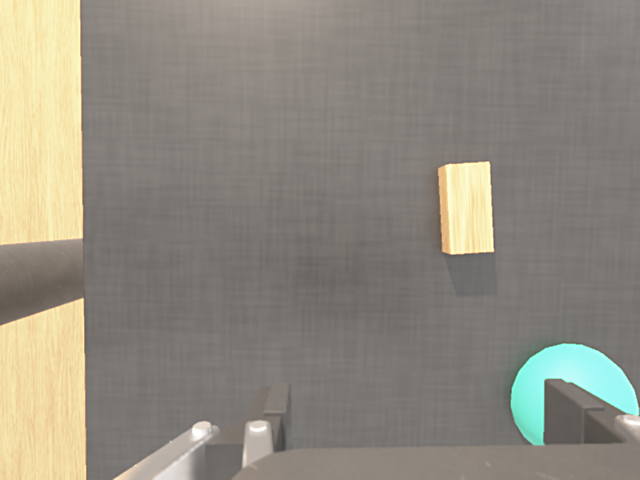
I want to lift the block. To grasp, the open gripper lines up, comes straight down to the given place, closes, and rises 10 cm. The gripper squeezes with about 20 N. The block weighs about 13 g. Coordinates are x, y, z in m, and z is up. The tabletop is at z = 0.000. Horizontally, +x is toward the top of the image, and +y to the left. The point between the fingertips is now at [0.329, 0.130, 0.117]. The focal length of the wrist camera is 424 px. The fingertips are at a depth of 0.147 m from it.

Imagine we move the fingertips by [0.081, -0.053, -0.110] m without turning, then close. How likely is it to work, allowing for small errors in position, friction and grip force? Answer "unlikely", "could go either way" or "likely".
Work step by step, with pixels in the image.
Open fingertips: [393, 197] and [539, 194]
Their height above the table: 0.007 m
Way in: clear.
The fingers overlap it by 0.010 m from their tips.
Width at the pads: 0.023 m
Once gripped, the pads press on it head-on.
Weight: about 13 g
Center of mass: [465, 208], 0.008 m horizontally from the middle of where it's gripped
The pads can hold that.
Answer: likely

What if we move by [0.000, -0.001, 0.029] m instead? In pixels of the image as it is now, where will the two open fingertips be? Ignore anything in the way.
[287, 462] and [599, 457]

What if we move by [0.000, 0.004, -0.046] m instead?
[289, 368] and [481, 365]

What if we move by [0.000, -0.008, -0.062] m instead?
[317, 357] and [494, 354]
